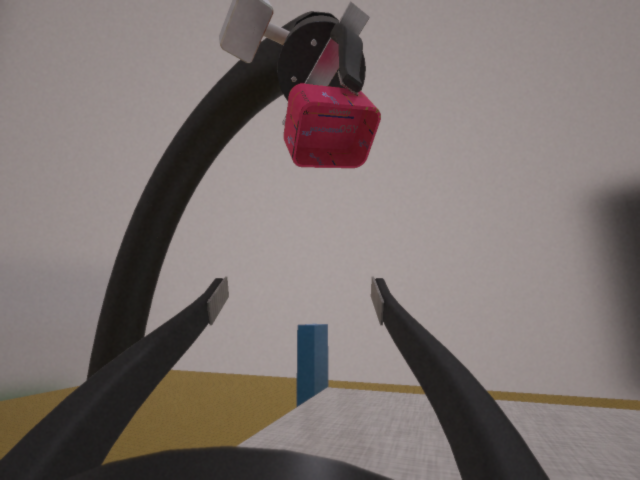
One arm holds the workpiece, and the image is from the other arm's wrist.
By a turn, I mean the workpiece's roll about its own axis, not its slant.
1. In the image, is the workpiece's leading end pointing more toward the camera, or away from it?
Toward
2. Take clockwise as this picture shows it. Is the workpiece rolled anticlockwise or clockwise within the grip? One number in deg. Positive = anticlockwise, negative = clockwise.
+21
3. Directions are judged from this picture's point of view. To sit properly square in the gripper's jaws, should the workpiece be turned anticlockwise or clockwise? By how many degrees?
Clockwise, 21 degrees
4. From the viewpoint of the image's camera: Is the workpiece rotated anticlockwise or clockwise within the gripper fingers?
Anticlockwise
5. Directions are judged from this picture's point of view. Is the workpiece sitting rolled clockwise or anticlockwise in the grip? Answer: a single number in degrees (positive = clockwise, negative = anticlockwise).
-21
